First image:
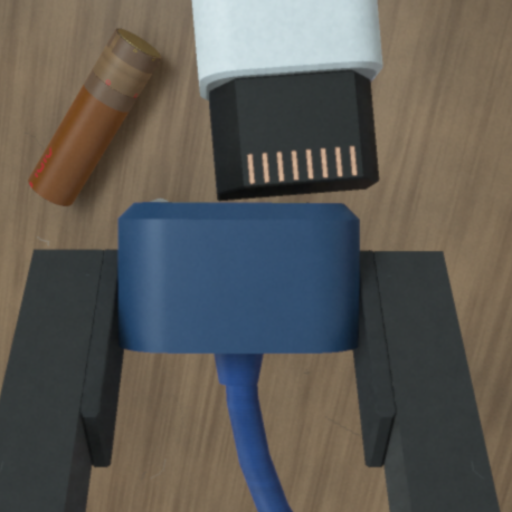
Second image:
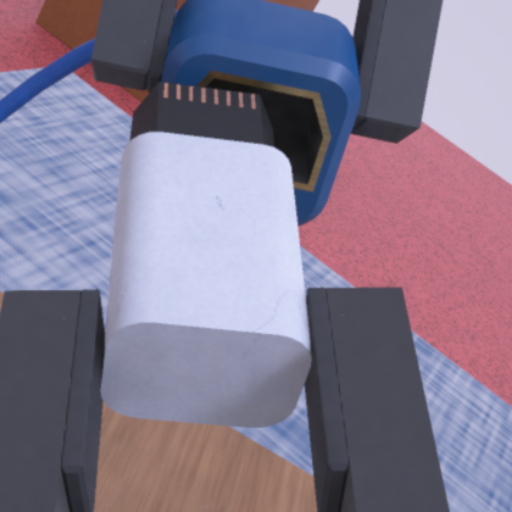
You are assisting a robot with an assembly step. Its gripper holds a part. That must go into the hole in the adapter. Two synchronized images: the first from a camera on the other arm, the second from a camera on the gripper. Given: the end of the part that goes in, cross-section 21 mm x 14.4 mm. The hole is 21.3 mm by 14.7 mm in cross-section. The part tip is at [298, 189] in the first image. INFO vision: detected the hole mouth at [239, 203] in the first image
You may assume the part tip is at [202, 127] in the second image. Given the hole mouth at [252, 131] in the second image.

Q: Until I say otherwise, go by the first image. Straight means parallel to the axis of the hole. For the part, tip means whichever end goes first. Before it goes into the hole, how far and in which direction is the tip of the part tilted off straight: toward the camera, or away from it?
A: 5° toward the camera
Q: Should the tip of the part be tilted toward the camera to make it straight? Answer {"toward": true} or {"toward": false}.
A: {"toward": false}
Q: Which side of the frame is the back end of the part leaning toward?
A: Left
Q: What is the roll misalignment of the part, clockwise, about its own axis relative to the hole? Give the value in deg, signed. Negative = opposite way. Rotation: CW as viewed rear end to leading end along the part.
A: -2
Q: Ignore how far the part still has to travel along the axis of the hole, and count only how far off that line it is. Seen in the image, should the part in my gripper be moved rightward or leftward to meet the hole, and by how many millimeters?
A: Leftward, 8 mm
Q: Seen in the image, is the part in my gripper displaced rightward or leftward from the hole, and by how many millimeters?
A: Rightward, 8 mm
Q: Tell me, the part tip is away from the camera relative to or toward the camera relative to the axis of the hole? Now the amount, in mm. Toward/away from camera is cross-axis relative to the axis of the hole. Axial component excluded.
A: 0 mm
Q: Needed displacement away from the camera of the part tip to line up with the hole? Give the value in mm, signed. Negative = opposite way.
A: 0
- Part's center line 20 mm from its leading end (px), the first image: [284, 37]
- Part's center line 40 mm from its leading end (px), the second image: [203, 325]
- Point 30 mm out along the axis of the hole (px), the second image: [246, 251]
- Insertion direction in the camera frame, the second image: [0.06, -0.64, 0.76]
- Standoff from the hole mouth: 2 mm
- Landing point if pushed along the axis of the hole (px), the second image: [202, 121]
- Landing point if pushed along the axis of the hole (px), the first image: [297, 203]
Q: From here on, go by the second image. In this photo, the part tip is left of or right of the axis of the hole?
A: Left
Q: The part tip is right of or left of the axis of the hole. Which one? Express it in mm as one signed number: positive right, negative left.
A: -8
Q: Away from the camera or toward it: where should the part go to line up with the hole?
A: Away from it
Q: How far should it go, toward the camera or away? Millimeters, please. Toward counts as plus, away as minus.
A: -1 mm
